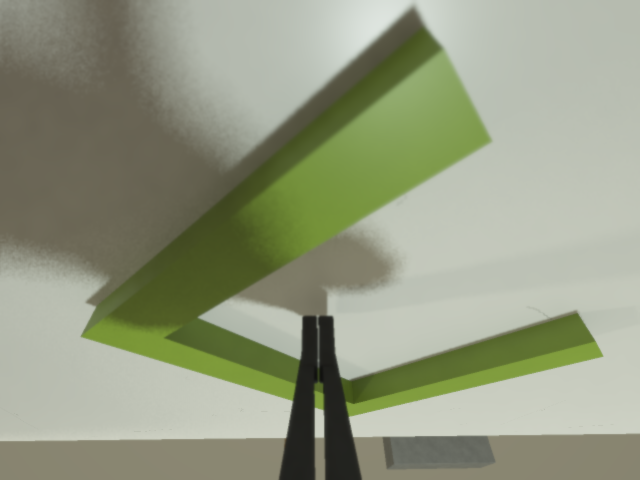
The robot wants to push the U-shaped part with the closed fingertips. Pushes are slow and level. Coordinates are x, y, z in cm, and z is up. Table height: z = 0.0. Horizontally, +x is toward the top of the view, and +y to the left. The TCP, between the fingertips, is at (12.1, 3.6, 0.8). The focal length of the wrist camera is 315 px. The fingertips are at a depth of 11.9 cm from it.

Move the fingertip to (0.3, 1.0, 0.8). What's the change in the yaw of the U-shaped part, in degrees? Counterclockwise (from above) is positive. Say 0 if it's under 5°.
0

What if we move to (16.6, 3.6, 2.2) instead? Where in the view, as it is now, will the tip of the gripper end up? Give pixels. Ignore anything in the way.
(317, 288)

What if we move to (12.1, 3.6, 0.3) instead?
(317, 314)
